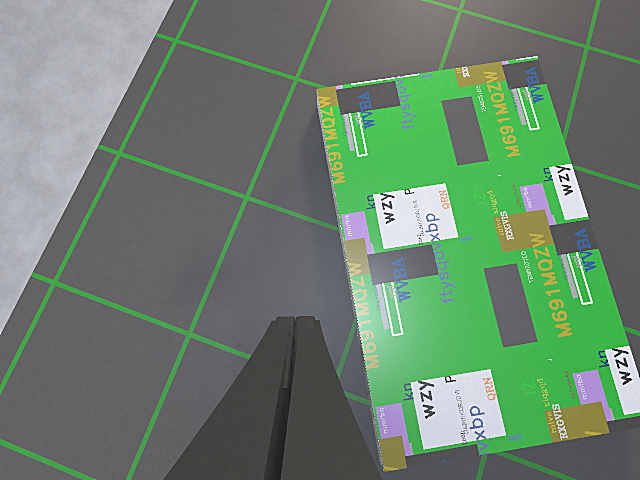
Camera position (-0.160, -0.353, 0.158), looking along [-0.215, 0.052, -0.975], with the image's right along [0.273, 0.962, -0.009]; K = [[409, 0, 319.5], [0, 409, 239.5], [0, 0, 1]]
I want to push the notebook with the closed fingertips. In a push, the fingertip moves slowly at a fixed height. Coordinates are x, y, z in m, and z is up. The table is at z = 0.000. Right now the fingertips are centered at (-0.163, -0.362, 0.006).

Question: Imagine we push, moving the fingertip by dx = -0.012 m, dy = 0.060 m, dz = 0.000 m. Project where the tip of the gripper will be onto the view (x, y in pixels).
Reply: (442, 255)

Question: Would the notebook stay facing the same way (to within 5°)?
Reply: Yes.

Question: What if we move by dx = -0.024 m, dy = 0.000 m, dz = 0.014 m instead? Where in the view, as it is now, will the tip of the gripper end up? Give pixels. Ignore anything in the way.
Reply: (275, 262)

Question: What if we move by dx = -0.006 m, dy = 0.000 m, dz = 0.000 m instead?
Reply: (292, 315)
